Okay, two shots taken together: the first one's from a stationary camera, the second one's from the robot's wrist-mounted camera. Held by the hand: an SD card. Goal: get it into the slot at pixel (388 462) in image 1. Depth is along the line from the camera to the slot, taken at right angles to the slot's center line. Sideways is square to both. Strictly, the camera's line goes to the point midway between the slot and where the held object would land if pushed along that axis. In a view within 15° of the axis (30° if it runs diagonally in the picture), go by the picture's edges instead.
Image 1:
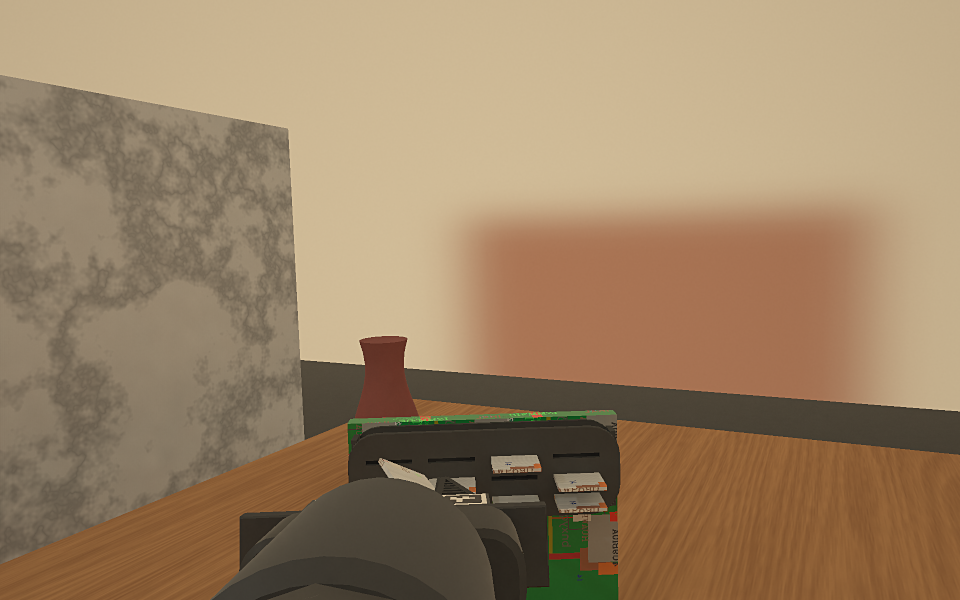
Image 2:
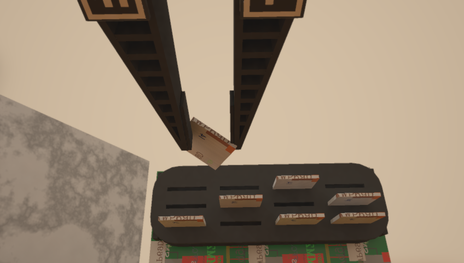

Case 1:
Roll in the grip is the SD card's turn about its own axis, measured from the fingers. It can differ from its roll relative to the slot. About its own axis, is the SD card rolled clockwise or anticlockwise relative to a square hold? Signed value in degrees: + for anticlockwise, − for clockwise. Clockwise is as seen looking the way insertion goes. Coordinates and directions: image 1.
-30
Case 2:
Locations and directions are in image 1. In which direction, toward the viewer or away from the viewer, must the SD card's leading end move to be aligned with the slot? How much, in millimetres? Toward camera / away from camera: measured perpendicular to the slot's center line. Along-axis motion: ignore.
away, 10.7 mm
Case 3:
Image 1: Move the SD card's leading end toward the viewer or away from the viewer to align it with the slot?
away
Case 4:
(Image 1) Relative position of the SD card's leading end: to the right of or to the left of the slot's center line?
right
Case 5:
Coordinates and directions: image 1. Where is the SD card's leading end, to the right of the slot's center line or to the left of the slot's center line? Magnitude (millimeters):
right, 6.8 mm
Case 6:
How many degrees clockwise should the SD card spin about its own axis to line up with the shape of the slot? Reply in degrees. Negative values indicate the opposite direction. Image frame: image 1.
-29
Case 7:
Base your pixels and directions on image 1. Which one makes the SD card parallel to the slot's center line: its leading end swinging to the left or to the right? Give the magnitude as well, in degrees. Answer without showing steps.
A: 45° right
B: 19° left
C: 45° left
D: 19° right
D
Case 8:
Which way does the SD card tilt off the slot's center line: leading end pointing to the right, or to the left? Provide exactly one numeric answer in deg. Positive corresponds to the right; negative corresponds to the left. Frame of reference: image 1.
-19
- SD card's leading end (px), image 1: (401, 468)
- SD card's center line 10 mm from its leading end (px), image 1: (406, 475)
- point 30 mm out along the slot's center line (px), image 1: (382, 483)
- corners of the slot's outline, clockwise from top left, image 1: (365, 461), (412, 459), (412, 463), (365, 465)
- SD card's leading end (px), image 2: (197, 156)
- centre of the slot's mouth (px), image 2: (186, 188)
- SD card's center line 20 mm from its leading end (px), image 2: (207, 142)
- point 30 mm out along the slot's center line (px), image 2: (179, 172)
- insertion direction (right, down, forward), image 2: [0.00, 0.44, 0.90]
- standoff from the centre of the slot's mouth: 32.9 mm
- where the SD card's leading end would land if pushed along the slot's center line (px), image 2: (202, 176)
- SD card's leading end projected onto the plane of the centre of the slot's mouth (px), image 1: (406, 446)
